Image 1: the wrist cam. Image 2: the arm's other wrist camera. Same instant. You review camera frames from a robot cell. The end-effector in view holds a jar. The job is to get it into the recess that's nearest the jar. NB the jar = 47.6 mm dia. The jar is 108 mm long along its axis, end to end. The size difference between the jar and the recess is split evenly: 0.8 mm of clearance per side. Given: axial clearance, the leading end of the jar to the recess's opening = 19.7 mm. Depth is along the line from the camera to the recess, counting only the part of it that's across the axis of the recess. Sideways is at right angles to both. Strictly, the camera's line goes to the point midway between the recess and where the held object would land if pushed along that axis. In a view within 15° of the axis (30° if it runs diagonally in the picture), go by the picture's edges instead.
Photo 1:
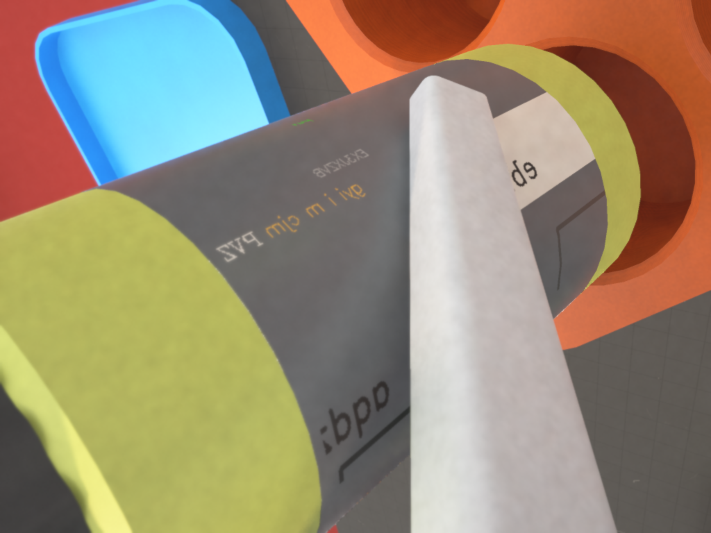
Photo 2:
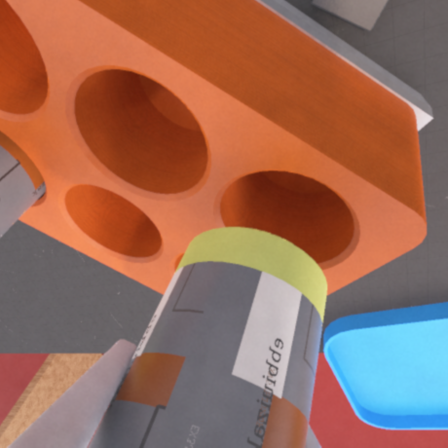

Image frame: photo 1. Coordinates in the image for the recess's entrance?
(566, 169)
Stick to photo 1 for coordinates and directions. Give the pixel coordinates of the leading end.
(516, 173)
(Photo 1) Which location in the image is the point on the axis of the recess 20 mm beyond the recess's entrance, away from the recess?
(517, 202)
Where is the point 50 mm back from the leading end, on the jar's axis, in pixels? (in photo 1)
(333, 286)
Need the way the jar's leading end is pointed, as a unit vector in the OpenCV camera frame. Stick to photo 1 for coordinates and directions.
[0.66, -0.40, 0.63]
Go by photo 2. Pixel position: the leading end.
(254, 271)
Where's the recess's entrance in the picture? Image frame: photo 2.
(282, 227)
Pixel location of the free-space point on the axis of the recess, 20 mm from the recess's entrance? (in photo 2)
(269, 272)
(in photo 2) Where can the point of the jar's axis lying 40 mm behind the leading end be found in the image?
(215, 396)
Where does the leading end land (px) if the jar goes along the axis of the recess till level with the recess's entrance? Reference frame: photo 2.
(268, 229)
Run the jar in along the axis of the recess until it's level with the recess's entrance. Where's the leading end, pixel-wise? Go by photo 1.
(565, 143)
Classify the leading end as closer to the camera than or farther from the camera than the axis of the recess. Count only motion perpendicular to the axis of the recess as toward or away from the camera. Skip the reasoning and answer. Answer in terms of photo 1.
closer
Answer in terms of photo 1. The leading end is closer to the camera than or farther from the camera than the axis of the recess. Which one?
closer
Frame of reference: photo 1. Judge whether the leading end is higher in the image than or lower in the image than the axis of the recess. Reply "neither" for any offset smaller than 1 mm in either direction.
higher
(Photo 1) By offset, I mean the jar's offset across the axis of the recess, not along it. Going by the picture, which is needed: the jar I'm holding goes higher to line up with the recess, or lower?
lower
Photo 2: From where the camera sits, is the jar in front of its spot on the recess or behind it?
behind
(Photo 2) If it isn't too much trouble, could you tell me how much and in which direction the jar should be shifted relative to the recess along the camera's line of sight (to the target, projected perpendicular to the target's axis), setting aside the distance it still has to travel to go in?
3.0 mm toward the camera
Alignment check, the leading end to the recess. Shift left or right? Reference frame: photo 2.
right
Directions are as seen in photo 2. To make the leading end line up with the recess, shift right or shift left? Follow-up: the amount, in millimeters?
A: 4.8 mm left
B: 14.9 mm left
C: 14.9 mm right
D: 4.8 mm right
D
